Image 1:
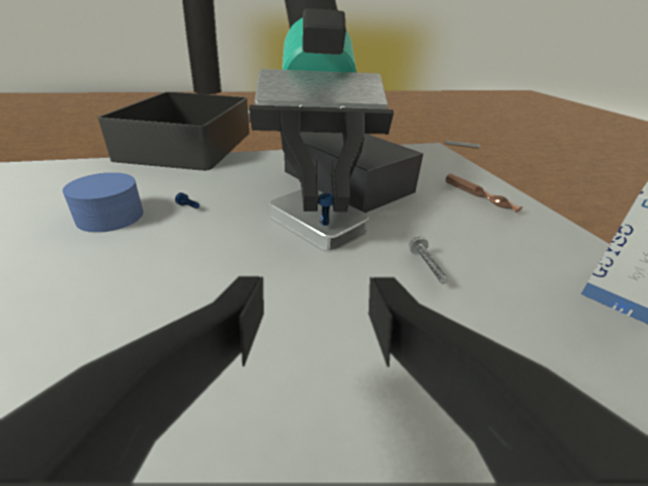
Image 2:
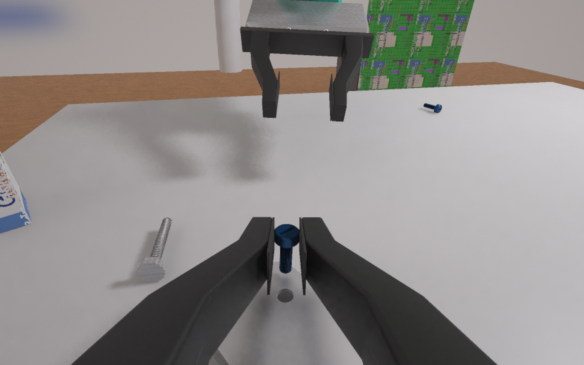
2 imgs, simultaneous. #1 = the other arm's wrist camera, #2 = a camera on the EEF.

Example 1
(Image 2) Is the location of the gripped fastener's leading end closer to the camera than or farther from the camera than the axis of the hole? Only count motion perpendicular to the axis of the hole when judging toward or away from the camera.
farther

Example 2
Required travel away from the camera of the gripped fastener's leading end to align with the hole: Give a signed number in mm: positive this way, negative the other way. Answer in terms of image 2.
-11.5

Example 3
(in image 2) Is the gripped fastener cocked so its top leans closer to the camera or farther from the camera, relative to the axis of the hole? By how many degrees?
farther, 2.1°

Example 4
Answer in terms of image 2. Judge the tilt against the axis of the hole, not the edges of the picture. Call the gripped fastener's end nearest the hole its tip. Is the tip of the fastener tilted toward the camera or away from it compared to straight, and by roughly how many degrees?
Toward the camera, 2.1°

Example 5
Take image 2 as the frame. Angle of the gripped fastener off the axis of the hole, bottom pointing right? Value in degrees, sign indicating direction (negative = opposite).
-1.6
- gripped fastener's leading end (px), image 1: (325, 224)
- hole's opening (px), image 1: (324, 221)
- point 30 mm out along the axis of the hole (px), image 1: (326, 185)
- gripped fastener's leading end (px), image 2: (285, 269)
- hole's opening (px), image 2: (285, 295)
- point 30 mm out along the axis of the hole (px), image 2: (285, 244)
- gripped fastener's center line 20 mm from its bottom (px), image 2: (286, 235)
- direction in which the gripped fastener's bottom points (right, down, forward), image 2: [-0.04, 0.87, 0.49]
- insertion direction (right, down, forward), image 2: [-0.01, 0.85, 0.52]
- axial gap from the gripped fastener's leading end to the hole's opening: 4.2 mm
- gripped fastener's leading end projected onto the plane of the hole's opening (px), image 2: (285, 275)
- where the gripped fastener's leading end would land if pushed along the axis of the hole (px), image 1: (325, 228)
